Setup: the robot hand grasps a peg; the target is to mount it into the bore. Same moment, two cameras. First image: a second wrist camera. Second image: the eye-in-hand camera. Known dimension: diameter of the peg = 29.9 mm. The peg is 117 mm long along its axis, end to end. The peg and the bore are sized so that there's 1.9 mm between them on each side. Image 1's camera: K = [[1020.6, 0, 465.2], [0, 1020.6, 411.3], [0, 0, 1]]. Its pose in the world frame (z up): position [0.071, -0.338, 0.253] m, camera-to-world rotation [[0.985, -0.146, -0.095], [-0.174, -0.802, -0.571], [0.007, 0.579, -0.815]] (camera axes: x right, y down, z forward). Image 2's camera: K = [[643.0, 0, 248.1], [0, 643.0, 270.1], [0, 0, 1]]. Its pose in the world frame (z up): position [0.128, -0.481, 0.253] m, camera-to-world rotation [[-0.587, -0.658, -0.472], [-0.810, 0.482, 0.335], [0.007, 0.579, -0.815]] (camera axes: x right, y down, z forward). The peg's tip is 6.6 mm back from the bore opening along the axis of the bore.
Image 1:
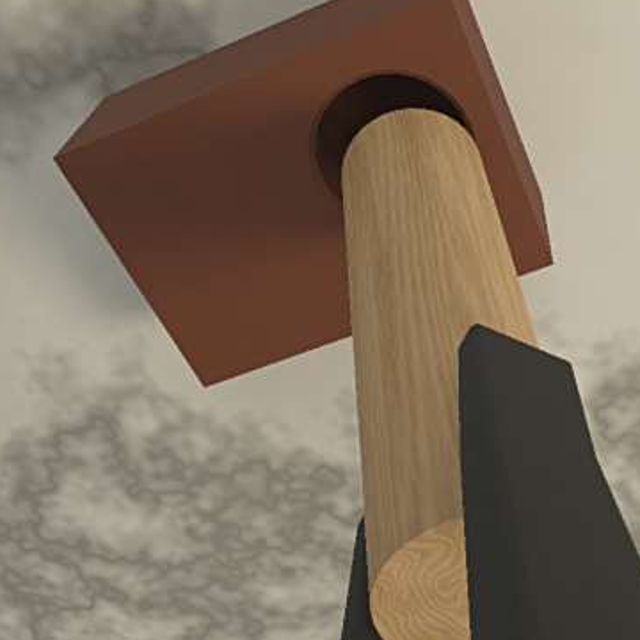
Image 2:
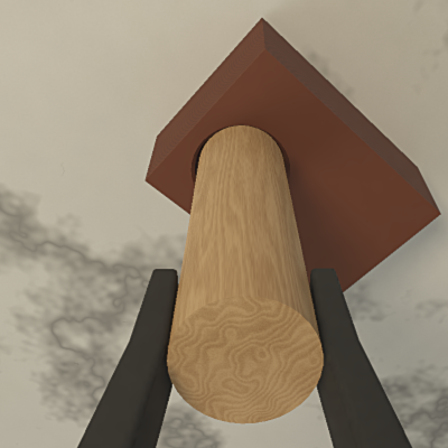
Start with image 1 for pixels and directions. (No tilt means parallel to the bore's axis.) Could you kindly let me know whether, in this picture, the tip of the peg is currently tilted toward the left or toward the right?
The tip is tilted toward the left.

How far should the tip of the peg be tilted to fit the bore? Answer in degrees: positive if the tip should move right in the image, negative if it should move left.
+7°

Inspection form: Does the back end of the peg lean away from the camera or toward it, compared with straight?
The back end leans 3° away from the camera.

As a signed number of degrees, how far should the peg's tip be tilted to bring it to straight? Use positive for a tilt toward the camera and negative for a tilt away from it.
-3°

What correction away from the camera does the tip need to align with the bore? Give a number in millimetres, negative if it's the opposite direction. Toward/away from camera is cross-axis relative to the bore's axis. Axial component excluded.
-1.8
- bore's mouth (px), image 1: (392, 153)
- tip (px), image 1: (412, 176)
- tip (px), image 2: (241, 167)
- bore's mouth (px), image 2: (240, 171)
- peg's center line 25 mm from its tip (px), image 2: (241, 192)
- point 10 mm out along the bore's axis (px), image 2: (240, 184)
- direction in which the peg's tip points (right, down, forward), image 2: [-0.02, -0.46, 0.89]
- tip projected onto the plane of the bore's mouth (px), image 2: (241, 159)
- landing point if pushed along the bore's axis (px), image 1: (413, 164)
